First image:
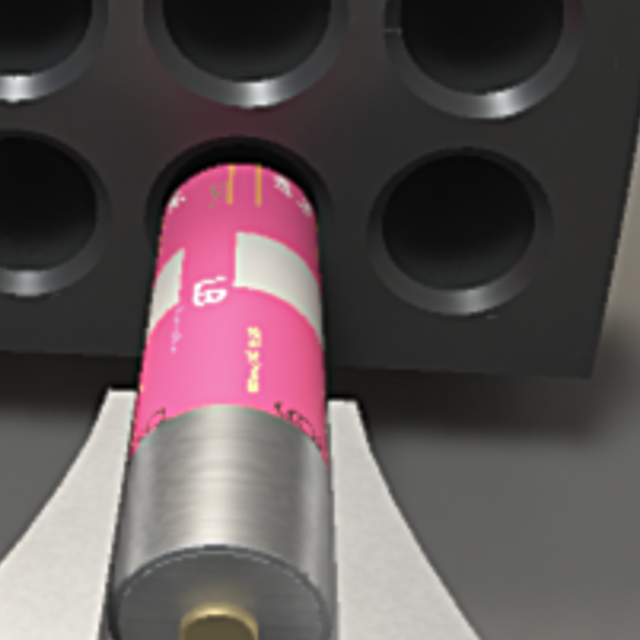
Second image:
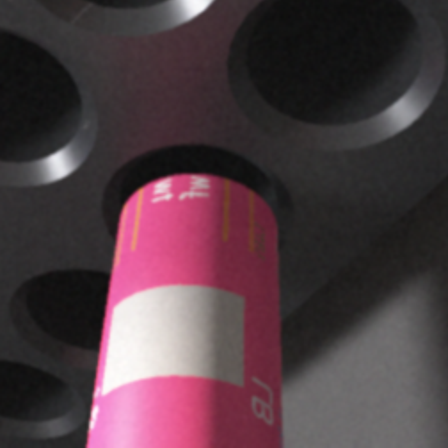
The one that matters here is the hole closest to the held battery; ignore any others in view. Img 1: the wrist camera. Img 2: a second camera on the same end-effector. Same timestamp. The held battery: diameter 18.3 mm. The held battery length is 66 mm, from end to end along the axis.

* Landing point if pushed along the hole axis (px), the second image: (199, 216)
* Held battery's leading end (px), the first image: (239, 232)
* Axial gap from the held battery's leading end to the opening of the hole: 0.0021 m
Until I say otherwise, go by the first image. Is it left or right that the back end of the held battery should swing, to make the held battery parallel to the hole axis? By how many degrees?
0 degrees
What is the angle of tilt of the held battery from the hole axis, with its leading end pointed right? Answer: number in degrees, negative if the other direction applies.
0
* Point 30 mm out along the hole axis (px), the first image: (233, 365)
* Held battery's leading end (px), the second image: (198, 228)
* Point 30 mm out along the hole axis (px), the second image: (185, 433)
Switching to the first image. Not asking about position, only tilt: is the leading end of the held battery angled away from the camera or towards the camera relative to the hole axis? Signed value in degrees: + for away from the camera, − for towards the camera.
0
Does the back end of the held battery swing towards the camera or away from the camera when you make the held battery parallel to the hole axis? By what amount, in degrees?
0 degrees
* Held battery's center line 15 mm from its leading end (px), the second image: (192, 329)
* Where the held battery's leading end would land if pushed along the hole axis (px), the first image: (240, 224)
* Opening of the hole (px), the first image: (239, 222)
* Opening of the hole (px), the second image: (197, 215)
